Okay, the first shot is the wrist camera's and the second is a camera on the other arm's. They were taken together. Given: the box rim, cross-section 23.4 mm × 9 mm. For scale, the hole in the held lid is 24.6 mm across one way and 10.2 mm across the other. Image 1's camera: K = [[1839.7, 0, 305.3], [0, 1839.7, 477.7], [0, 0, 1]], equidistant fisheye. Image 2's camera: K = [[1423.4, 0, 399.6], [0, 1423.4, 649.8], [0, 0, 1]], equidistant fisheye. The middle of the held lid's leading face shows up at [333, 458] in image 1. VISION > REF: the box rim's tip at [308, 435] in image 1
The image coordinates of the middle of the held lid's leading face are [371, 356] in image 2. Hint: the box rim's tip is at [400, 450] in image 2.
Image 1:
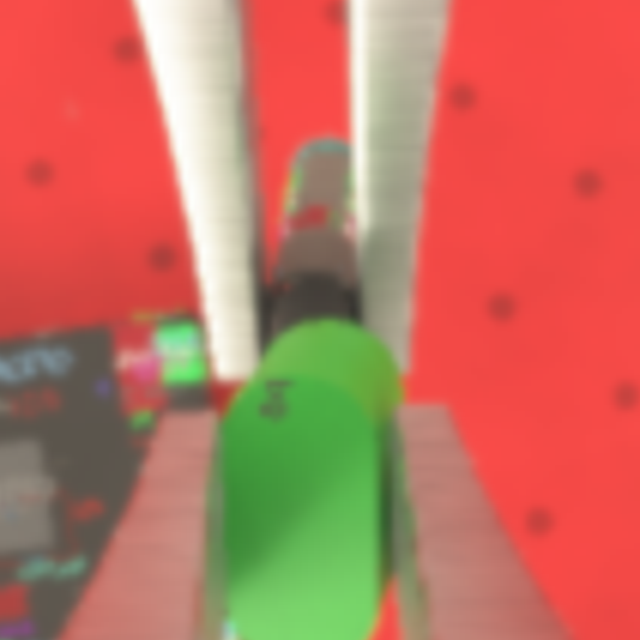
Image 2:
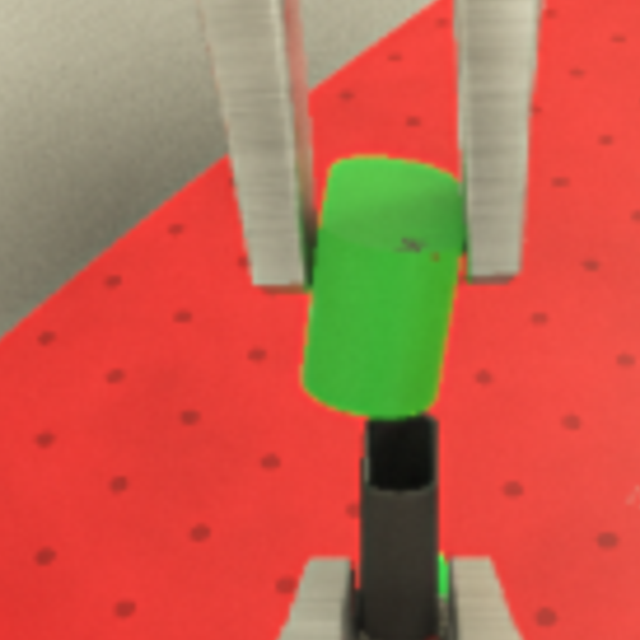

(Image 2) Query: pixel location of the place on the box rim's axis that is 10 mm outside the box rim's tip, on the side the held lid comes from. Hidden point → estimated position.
[400, 370]

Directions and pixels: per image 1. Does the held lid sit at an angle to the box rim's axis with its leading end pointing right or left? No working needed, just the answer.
Right

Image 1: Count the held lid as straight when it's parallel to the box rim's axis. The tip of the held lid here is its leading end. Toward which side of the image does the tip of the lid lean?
Right

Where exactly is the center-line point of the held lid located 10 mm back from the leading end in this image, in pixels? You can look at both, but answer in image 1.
[315, 493]

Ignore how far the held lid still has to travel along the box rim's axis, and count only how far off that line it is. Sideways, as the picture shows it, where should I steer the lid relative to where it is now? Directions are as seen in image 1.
Further left

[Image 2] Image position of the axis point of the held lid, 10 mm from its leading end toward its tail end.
[383, 273]

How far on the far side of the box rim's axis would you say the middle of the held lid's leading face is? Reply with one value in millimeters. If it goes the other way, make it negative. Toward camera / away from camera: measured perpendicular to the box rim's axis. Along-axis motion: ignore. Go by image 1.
-3

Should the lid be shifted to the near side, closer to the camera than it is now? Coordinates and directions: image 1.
No

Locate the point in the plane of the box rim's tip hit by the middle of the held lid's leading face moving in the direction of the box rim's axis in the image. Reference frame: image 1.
[336, 411]

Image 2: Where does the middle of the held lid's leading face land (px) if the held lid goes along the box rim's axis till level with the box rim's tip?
[373, 460]

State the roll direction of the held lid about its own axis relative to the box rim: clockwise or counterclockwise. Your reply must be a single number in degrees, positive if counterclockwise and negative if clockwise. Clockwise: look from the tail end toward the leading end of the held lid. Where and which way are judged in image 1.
0

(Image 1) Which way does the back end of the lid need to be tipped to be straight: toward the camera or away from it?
The back end needs to be tipped away from the camera.

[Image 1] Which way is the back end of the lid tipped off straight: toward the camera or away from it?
The back end is tipped toward the camera.

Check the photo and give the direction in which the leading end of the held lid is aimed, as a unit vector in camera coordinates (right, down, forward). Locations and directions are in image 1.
[0.18, -0.35, 0.92]
